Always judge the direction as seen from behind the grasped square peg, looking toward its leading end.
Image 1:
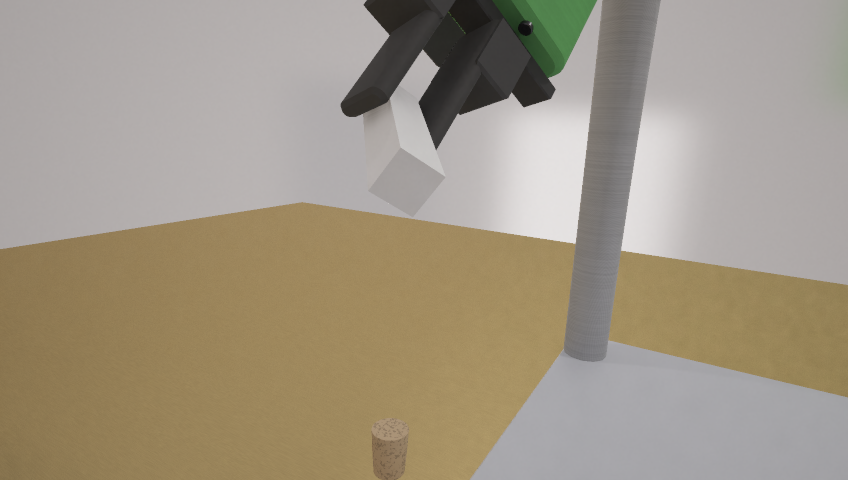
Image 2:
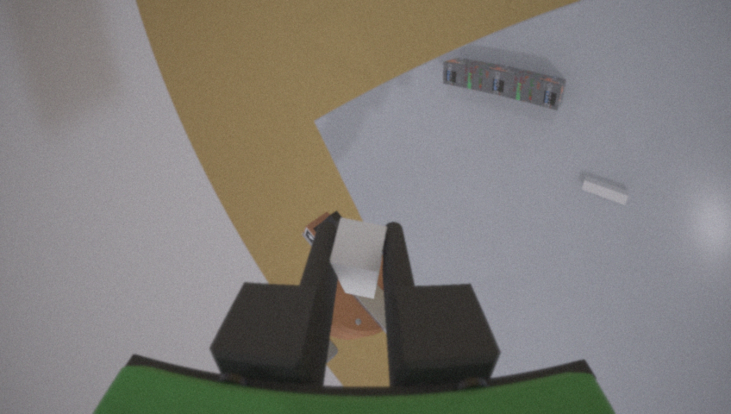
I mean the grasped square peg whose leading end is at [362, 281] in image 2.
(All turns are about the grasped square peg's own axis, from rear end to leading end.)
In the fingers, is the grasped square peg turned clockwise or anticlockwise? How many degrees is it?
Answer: 11.5° clockwise
